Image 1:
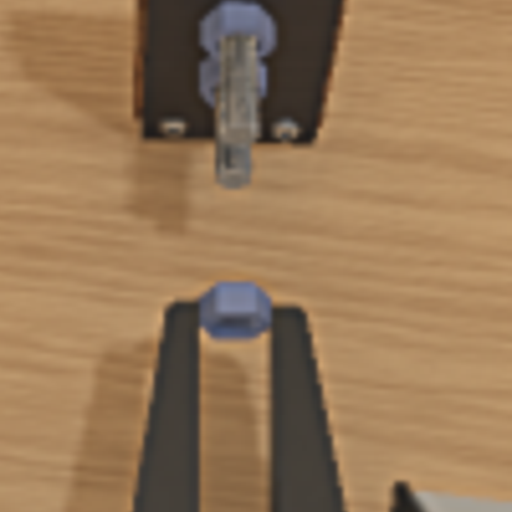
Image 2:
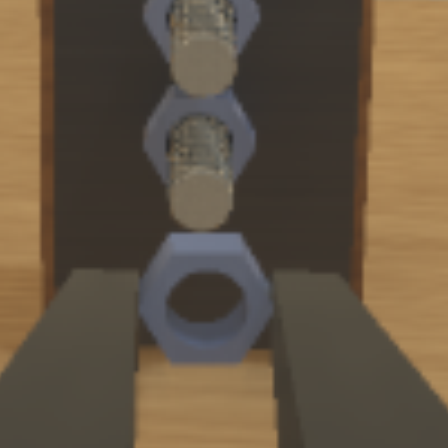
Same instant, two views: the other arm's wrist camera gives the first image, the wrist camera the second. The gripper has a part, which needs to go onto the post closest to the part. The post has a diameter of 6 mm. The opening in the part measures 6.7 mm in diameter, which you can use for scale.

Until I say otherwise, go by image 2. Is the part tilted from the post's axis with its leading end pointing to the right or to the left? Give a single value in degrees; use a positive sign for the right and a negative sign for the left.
-2
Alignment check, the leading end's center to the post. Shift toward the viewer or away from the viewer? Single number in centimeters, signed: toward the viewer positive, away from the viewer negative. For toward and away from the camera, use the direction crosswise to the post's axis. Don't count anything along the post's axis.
0.0
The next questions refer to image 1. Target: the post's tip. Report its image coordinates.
[233, 180]
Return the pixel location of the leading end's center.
[233, 296]
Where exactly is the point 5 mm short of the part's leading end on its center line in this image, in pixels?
[235, 326]
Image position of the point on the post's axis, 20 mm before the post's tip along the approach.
[234, 292]
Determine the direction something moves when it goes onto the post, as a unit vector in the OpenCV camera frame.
[0.06, -0.83, 0.55]
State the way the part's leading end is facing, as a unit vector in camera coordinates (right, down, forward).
[0.02, -0.84, 0.55]
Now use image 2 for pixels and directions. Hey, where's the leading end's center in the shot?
[203, 285]
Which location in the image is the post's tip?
[201, 201]
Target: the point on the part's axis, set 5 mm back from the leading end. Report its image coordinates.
[206, 308]
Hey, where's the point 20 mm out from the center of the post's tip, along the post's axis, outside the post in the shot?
[203, 280]
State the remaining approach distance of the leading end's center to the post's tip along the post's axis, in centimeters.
2.0 cm
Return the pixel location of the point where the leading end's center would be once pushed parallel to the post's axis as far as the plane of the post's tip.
[200, 205]
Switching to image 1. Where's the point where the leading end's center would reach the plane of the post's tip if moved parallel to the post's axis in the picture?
[233, 181]
